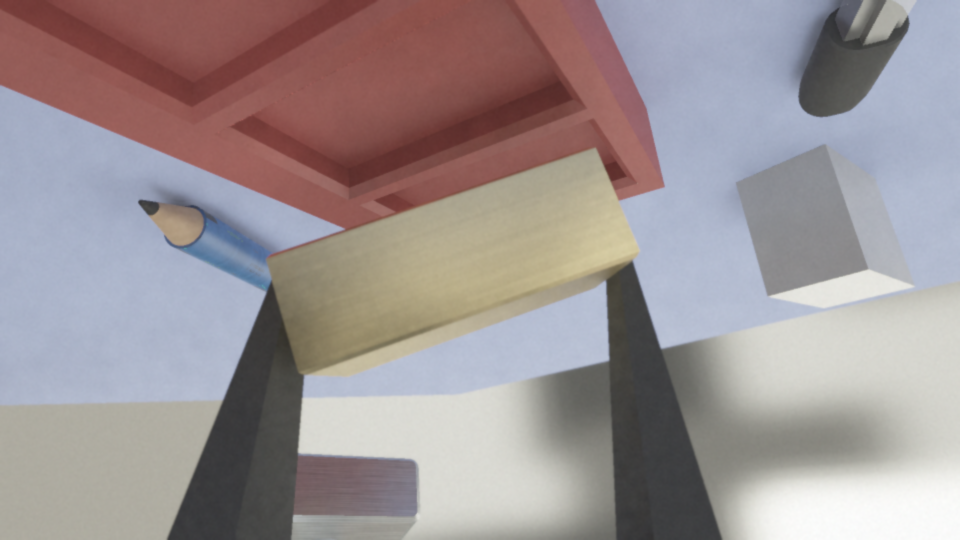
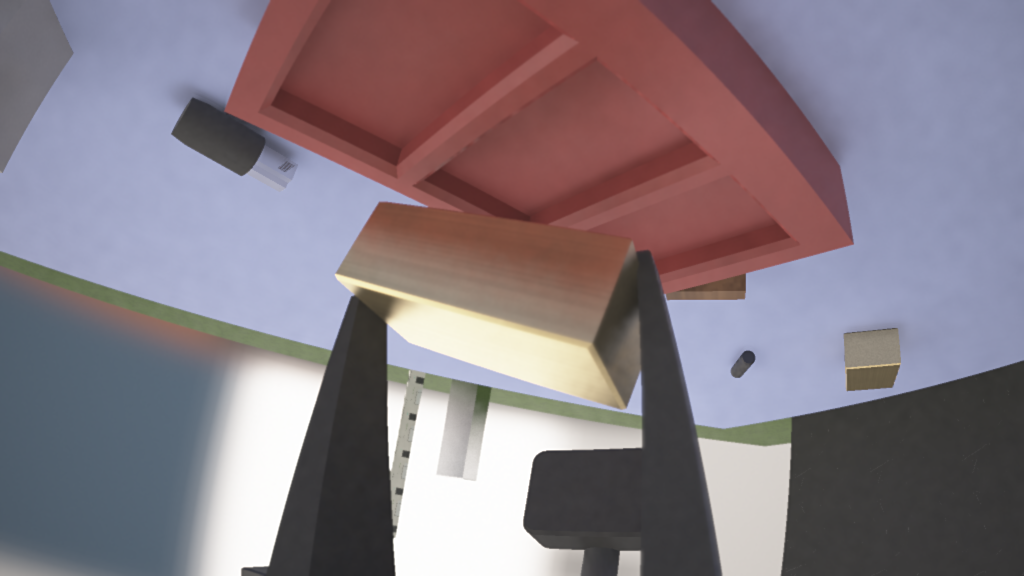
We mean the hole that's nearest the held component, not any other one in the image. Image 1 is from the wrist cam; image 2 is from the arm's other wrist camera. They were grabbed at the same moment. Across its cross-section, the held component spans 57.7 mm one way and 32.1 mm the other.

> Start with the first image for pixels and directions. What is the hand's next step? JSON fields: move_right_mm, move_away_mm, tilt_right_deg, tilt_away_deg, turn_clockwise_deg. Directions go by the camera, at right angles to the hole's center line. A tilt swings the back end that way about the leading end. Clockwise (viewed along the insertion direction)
{"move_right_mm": -5.1, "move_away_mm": -1.3, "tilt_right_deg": -14, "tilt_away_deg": -6, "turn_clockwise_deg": -28}
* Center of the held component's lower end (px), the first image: (438, 224)
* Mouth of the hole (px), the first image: (404, 121)
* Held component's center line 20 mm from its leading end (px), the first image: (473, 321)
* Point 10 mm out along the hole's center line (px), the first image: (407, 164)
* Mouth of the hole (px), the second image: (553, 173)
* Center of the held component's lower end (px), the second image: (516, 259)
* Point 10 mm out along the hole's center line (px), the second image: (548, 209)
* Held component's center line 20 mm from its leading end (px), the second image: (476, 342)
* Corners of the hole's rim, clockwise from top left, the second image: (422, 186), (596, 67), (708, 163), (526, 239)
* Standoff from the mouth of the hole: 22.9 mm
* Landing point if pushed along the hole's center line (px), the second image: (530, 171)
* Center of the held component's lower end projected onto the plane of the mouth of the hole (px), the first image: (429, 123)

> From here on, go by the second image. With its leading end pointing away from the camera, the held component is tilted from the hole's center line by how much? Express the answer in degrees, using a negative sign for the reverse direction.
0
